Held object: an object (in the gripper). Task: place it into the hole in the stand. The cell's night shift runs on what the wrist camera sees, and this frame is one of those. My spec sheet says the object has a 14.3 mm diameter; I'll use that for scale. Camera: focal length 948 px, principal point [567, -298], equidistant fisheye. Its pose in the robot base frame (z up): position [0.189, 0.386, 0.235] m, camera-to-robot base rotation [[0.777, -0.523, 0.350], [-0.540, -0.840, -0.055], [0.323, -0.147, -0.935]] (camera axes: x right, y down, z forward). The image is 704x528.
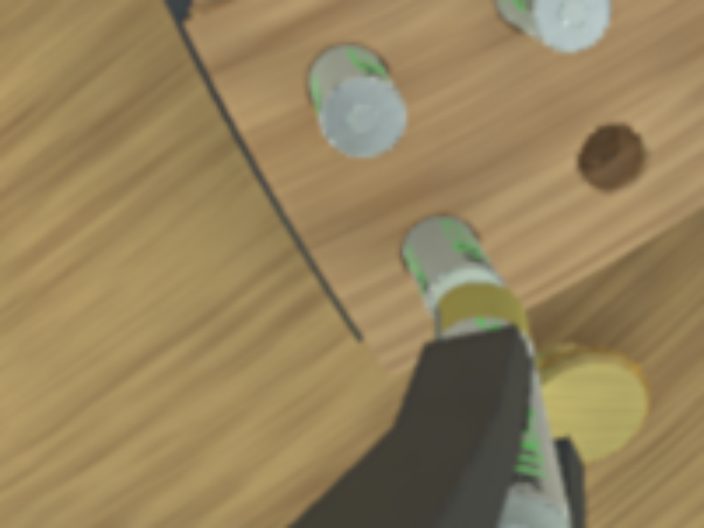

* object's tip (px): [478, 317]
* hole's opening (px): [613, 158]
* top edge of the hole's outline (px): [614, 124]
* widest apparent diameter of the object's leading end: 93 px
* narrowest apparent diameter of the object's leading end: 73 px
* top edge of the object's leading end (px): [478, 279]
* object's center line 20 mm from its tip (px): [487, 389]
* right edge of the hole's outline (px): [647, 154]
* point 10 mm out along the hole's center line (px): [632, 173]
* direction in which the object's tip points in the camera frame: [-0.14, 0.08, 0.99]
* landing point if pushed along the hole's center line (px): [428, 224]
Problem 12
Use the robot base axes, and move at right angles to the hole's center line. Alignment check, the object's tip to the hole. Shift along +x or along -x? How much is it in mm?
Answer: 37.2 mm +x
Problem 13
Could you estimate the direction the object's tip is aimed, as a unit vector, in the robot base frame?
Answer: [0.19, -0.05, -0.98]
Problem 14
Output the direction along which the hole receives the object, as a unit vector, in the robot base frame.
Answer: [0.00, 0.00, -1.00]
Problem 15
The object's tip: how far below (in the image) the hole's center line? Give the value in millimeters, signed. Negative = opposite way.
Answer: 10.5
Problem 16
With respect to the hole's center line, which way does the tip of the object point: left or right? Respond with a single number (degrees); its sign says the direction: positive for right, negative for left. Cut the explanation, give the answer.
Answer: 10.8
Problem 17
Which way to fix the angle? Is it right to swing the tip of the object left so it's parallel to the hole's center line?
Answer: yes
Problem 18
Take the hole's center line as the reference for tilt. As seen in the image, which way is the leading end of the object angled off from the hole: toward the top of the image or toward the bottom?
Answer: top
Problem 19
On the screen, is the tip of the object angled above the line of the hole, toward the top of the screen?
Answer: Yes
